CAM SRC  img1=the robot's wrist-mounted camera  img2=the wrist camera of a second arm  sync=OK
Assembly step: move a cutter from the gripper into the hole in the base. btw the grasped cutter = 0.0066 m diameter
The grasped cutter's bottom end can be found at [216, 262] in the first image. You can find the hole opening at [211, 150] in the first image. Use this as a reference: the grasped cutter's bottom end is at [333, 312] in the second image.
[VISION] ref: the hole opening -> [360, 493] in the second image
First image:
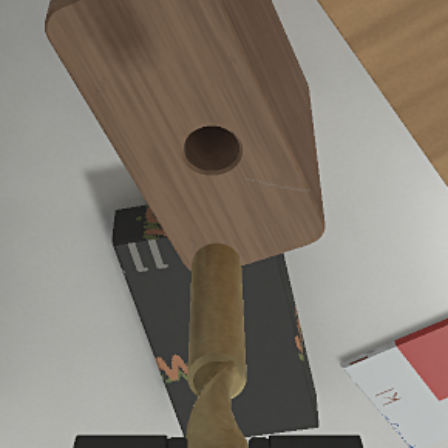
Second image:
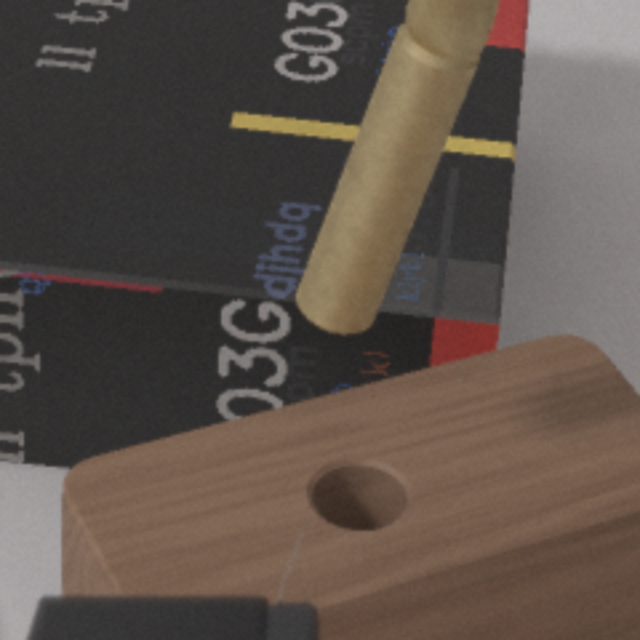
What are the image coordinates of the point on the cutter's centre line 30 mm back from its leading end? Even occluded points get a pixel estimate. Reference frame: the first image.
[217, 392]
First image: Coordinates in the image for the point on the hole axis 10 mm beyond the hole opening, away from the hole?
[211, 193]
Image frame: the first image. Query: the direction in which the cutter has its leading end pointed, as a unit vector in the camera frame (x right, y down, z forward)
[0.00, -0.46, 0.89]
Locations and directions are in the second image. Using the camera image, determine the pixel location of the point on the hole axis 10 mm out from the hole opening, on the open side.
[367, 405]
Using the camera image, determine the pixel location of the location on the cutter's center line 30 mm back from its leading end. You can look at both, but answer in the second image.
[450, 14]
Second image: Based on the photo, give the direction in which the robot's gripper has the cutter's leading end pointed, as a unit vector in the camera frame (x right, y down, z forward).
[-0.33, 0.79, 0.52]
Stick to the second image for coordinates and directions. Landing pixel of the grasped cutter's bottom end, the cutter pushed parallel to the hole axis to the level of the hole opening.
[318, 499]
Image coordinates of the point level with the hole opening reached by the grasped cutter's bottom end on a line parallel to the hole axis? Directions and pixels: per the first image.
[216, 170]
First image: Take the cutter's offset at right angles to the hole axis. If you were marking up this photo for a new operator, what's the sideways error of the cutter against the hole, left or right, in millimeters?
Right, 0.8 mm
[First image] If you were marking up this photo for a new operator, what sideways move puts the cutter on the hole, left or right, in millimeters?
Left, 0.8 mm
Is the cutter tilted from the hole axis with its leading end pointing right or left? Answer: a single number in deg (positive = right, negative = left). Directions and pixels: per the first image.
0
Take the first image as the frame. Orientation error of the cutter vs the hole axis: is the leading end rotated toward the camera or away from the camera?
away
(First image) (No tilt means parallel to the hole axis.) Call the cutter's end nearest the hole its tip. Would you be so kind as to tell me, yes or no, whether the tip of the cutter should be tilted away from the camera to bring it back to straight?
No
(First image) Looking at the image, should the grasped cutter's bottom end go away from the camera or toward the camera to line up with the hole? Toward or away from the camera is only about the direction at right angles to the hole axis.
toward
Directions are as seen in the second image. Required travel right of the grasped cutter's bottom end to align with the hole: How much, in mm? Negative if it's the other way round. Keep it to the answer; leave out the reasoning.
3.5
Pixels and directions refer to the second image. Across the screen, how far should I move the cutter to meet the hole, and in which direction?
3.5 mm to the right
